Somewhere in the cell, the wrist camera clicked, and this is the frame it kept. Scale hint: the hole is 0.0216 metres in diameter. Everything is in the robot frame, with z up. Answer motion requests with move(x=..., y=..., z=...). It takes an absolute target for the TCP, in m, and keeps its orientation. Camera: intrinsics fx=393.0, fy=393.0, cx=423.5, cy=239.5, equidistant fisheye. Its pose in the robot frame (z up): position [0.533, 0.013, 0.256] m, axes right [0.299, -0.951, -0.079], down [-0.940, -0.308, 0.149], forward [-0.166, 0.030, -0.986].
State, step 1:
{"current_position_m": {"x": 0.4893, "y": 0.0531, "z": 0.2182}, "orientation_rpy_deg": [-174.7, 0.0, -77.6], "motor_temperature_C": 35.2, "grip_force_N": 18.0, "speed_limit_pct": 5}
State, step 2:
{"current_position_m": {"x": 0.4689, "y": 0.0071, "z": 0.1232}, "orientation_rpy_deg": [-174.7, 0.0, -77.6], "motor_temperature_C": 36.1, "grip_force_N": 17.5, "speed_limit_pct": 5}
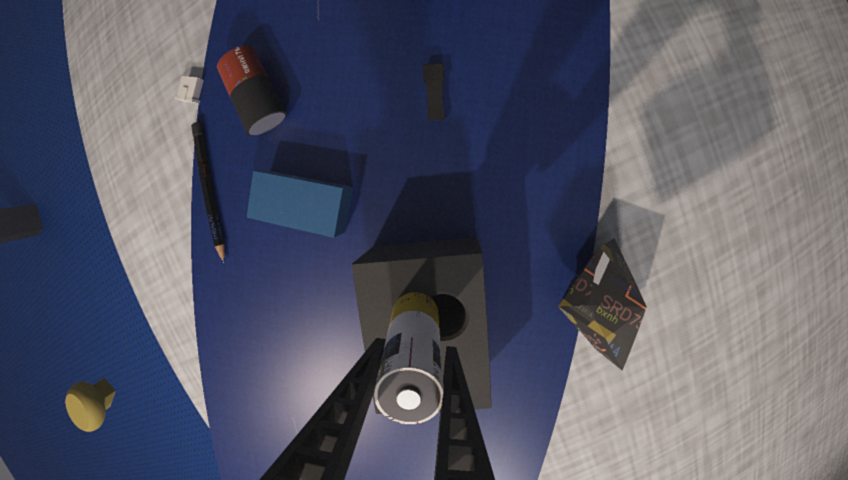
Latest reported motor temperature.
36.1 C
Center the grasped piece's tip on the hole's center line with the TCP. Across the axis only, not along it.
move(x=0.4708, y=-0.0056, z=0.1232)
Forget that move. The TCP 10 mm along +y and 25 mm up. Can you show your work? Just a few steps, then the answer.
Now at {"x": 0.4689, "y": 0.0071, "z": 0.1232}
Move by {"x": 0.0000, "y": 0.0100, "z": 0.0250}
x: 0.4689 + 0.0000 = 0.4689
y: 0.0071 + 0.0100 = 0.0171
z: 0.1232 + 0.0250 = 0.1482
Answer: move(x=0.4689, y=0.0171, z=0.1482)
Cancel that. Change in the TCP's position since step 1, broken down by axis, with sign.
{"x": -0.0204, "y": -0.0460, "z": -0.0950}
